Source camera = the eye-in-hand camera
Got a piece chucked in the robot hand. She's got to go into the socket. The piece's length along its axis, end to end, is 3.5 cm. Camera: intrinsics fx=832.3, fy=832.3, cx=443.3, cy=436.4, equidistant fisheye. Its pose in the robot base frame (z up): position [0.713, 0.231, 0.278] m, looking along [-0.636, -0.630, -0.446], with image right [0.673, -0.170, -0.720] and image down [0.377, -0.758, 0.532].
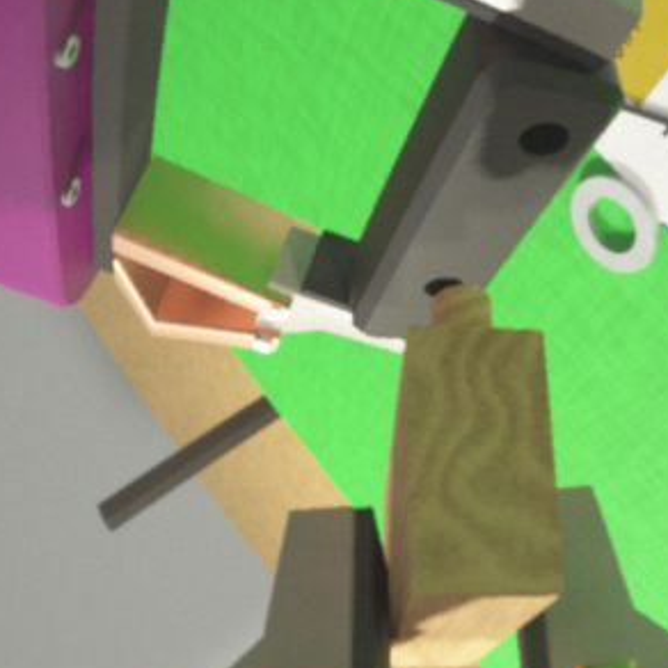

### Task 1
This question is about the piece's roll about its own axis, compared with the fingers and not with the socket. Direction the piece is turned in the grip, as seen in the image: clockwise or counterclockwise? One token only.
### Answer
clockwise

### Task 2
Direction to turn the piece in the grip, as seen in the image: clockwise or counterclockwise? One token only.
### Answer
counterclockwise

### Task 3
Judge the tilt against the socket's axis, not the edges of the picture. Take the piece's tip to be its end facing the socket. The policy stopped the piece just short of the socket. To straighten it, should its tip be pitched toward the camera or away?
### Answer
Its tip should be pitched toward the camera.

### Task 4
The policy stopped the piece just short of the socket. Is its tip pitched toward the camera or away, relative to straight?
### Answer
Its tip is pitched away from the camera.

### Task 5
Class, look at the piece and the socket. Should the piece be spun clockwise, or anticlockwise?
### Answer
clockwise

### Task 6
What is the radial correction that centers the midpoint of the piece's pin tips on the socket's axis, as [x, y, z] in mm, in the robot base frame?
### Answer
[2.8, -6.9, -8.8]

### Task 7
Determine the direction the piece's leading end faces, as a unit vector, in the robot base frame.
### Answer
[-0.60, 0.48, -0.64]

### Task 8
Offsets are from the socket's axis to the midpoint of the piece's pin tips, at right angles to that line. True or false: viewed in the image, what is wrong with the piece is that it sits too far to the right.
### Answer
False

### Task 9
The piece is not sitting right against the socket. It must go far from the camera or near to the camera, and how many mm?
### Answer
Far from the camera, by 7 mm.

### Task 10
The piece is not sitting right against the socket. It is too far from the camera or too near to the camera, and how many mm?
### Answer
Too near to the camera, by 7 mm.

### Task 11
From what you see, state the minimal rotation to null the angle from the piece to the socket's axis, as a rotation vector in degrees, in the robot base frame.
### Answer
[2, 2, -1]

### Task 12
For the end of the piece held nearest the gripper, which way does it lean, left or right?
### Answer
left

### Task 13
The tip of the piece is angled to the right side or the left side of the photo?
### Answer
It is angled to the right side.

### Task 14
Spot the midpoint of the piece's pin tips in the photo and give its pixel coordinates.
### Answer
[441, 379]

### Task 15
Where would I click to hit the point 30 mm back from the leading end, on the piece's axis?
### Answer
[449, 603]

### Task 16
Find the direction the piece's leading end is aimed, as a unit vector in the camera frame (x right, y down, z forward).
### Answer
[-0.03, -0.93, 0.37]

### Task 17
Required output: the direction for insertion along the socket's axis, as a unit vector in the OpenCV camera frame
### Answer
[-0.07, -0.94, 0.34]

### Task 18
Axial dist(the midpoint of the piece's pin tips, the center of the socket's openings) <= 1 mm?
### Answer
no

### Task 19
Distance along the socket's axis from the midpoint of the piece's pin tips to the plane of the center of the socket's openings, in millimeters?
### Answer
29 mm

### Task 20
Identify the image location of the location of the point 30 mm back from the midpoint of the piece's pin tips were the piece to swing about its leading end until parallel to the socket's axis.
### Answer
[459, 604]

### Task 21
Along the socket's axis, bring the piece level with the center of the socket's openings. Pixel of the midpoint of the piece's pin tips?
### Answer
[427, 201]
